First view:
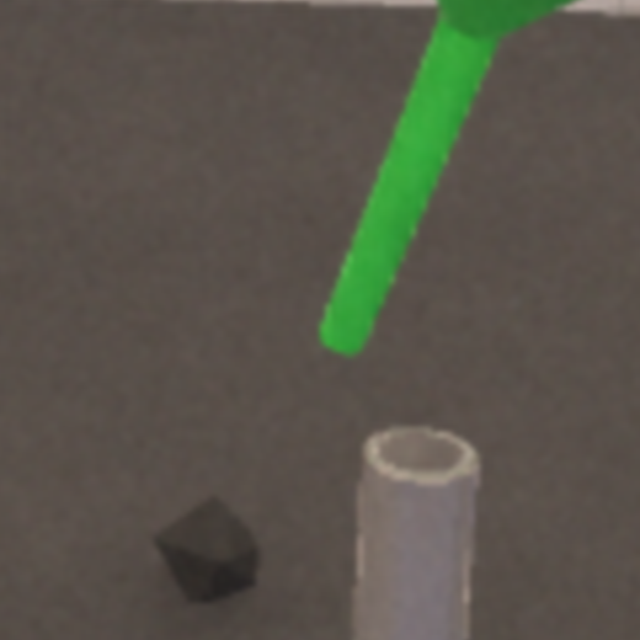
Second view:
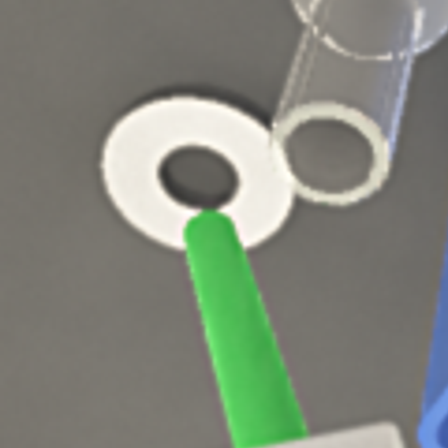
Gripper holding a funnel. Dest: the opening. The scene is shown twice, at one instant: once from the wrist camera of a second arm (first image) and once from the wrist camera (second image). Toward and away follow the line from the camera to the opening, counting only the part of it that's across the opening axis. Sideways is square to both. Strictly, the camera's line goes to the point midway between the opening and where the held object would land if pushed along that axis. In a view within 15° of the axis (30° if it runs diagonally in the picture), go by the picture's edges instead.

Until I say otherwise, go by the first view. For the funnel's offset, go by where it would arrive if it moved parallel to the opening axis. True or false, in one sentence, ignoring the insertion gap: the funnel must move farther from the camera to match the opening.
False, it must not move farther from the camera.
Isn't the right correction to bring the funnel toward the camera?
Yes
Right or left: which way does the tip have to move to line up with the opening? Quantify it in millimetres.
right, 10 mm
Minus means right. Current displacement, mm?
10 mm
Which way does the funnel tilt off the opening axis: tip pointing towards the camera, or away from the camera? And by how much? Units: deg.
away, 13 deg
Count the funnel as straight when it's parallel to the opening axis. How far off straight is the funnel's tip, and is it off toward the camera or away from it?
13°, away from the camera
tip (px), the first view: x=341, y=338
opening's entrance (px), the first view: x=420, y=452
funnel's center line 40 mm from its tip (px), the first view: x=455, y=61
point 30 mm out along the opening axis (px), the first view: x=435, y=212
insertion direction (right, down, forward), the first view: [-0.01, 0.95, 0.32]
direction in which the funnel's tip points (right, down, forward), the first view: [-0.25, 0.80, 0.55]
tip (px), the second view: x=209, y=231
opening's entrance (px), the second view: x=328, y=156
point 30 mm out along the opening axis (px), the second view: x=282, y=329
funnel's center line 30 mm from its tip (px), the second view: x=264, y=417
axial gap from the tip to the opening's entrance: 12 mm
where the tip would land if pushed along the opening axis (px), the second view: x=231, y=169
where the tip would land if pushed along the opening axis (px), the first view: x=337, y=428
